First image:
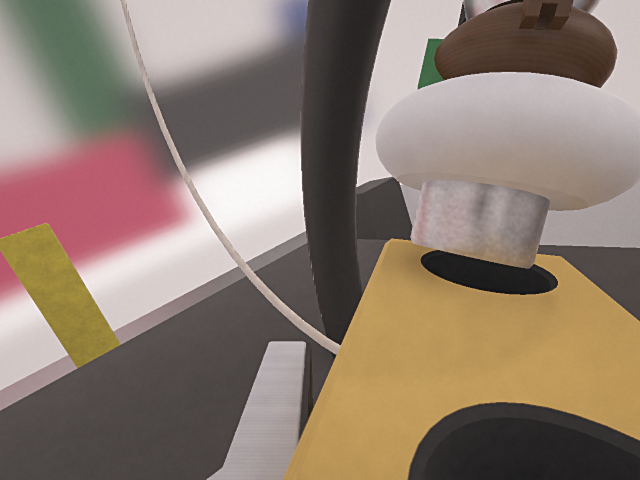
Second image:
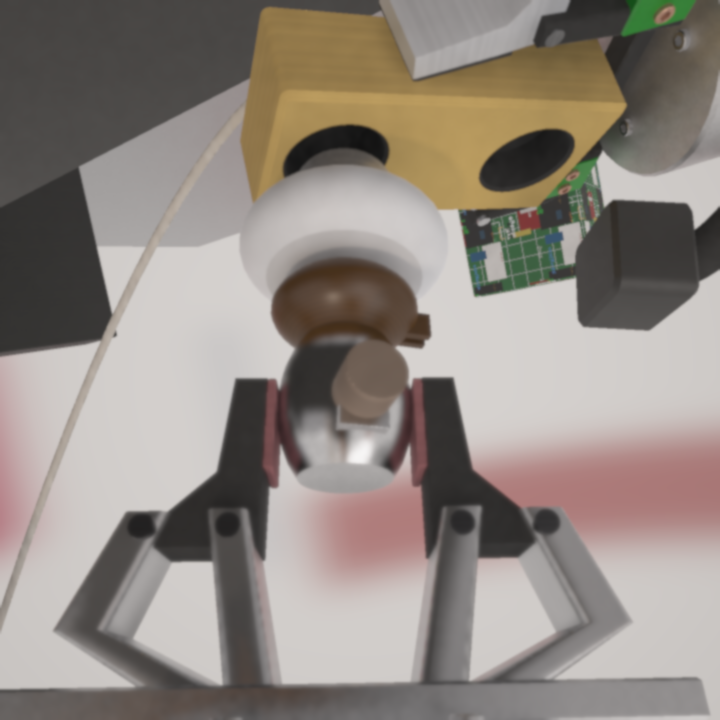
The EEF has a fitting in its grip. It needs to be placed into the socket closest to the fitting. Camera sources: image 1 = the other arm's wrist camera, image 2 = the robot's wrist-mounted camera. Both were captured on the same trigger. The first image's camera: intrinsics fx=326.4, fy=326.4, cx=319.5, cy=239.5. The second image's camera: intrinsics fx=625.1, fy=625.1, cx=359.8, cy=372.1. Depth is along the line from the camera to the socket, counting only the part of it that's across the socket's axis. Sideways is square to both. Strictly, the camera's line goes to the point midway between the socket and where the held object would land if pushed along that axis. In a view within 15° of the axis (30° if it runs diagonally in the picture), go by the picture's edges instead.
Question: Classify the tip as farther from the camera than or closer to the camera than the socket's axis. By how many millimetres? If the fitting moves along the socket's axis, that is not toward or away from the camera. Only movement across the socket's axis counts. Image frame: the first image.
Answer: 3 mm closer
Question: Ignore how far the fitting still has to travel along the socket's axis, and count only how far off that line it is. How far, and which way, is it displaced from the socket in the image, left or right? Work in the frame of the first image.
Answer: 4 mm left
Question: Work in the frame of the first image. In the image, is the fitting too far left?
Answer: Yes
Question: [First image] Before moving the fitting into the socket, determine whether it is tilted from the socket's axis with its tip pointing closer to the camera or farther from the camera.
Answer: closer
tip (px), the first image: [466, 254]
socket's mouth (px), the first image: [483, 267]
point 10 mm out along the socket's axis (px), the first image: [491, 223]
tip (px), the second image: [343, 184]
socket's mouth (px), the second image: [336, 162]
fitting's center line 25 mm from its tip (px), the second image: [344, 263]
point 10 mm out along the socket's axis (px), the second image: [345, 196]
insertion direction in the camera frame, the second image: [-0.23, -0.93, 0.30]
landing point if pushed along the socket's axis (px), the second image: [341, 173]
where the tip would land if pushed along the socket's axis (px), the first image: [464, 268]
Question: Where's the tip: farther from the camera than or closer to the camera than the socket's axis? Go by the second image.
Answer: farther
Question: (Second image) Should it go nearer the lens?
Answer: Yes
